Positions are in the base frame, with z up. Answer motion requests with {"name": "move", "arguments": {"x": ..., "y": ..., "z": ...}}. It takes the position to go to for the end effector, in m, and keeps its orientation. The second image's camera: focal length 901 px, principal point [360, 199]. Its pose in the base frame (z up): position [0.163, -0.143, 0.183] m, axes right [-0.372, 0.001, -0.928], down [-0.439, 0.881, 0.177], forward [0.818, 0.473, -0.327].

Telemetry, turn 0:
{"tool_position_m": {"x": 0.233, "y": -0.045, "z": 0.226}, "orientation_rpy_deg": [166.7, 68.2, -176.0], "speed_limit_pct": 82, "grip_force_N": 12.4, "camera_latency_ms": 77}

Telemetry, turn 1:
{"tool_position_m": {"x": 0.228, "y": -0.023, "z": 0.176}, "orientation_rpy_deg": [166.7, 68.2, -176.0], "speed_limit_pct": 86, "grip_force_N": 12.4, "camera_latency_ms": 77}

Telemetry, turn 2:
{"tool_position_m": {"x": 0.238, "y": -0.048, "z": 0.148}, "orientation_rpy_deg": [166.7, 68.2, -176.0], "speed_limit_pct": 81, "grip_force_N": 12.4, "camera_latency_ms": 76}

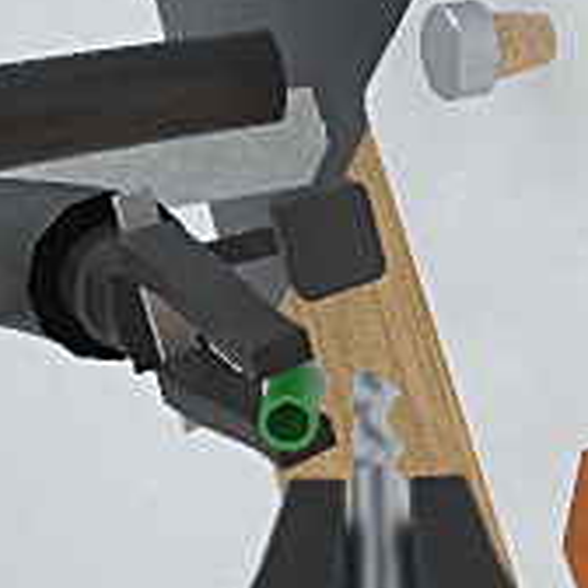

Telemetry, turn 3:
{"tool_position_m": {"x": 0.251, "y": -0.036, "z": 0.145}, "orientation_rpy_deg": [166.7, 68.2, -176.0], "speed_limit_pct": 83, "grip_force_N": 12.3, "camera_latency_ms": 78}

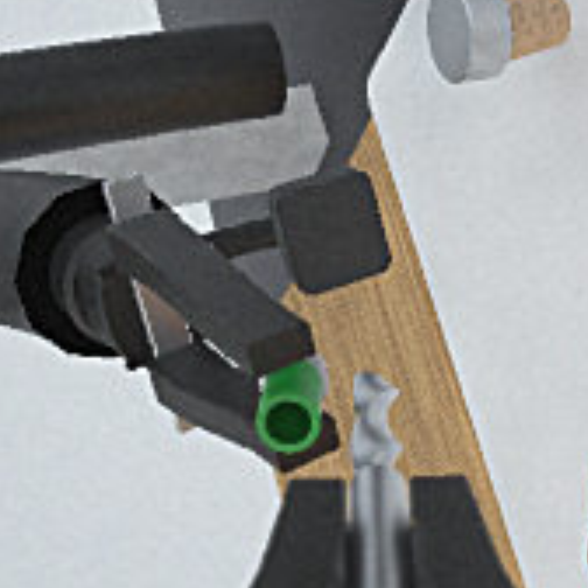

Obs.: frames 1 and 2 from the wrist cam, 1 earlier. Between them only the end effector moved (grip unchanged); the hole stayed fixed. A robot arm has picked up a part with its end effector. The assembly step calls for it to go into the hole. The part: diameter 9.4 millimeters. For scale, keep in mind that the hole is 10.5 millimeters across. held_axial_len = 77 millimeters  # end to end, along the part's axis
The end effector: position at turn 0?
{"x": 0.233, "y": -0.045, "z": 0.226}

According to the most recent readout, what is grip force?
12.3 N
